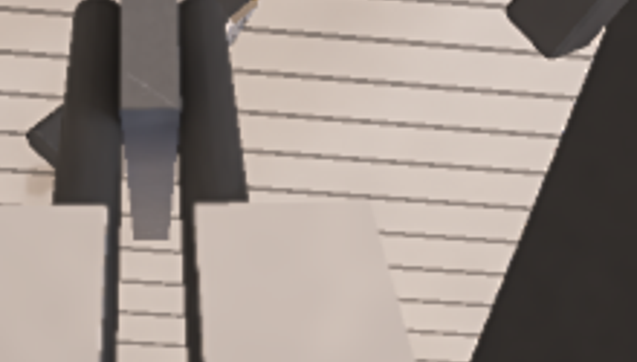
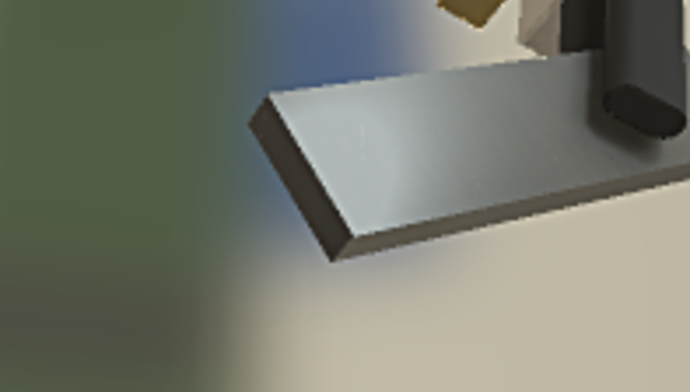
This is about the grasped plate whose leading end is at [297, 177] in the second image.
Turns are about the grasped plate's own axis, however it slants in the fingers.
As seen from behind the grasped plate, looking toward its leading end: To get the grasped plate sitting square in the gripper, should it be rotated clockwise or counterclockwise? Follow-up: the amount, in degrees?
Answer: 0.4 degrees clockwise
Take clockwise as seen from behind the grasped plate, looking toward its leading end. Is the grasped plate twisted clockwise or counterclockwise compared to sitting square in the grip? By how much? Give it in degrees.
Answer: 0.4 degrees counterclockwise
